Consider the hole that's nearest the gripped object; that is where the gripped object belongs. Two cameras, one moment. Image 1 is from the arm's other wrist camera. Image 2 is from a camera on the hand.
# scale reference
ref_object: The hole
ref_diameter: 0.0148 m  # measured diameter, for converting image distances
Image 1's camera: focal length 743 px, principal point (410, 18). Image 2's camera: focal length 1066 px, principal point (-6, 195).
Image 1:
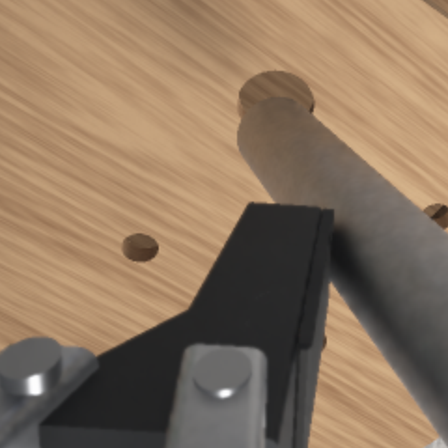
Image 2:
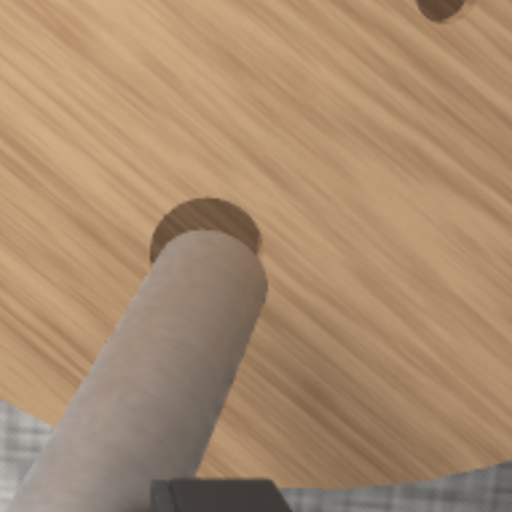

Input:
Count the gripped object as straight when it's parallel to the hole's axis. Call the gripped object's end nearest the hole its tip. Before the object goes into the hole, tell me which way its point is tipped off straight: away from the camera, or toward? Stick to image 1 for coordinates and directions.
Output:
Away
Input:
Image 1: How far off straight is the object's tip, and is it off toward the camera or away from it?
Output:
15°, away from the camera
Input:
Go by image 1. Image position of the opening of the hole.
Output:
(275, 104)
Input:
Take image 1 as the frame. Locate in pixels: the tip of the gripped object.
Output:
(272, 131)
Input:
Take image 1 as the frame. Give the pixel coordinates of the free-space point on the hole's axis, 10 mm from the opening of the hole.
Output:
(273, 132)
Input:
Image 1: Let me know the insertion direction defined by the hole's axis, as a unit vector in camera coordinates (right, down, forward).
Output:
[-0.12, -0.39, 0.91]
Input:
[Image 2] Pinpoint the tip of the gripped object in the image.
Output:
(213, 273)
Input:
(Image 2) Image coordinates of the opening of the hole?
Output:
(206, 251)
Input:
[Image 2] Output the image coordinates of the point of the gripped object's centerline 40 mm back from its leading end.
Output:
(110, 481)
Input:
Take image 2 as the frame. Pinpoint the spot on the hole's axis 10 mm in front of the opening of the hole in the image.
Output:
(213, 274)
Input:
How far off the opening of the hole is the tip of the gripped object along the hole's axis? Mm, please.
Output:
9.8 mm
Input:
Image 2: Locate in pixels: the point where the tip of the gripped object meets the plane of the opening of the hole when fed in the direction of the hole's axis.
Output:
(207, 252)
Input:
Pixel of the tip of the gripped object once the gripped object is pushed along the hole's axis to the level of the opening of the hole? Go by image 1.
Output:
(275, 104)
